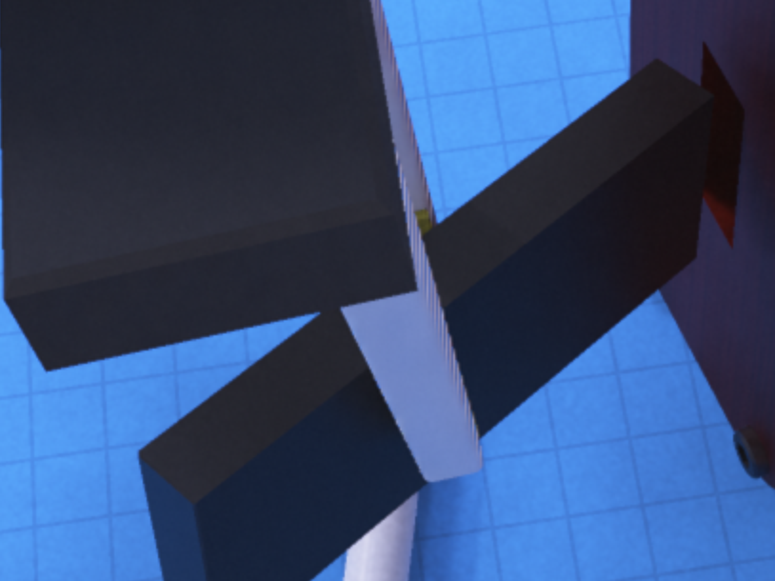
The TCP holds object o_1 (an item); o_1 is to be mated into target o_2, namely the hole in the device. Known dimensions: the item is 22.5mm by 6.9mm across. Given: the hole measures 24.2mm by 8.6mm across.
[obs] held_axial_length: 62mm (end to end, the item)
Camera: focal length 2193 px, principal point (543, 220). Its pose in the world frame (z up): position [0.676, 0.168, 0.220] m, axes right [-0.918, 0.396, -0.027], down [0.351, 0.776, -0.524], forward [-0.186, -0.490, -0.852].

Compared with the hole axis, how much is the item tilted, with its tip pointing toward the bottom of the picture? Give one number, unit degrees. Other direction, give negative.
-15

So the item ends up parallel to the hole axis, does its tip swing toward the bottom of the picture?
Yes

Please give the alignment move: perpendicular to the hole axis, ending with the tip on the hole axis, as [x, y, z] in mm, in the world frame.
[0.0, 1.0, 1.1]

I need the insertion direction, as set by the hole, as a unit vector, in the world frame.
[-1.00, 0.00, 0.00]

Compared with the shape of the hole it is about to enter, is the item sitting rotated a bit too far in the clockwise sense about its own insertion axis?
No

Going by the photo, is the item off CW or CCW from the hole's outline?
It's off 7° CCW.

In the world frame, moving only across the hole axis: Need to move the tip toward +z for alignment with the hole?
Yes

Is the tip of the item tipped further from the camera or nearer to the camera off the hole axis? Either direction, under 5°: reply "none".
Further
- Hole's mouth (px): (718, 148)
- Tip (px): (678, 160)
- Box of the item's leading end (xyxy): [644, 56, 715, 257]
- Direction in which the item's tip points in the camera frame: [0.69, -0.54, 0.49]
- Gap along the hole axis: 4 mm
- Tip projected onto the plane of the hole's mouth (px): (713, 146)
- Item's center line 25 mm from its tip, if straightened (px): (433, 253)
